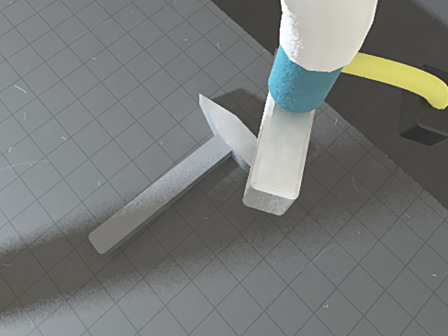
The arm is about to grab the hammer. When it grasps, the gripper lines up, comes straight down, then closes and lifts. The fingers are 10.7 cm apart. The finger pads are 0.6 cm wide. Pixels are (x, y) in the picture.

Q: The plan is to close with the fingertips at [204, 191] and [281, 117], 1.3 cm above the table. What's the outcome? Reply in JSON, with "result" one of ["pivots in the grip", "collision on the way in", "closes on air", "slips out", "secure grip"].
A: {"result": "secure grip"}
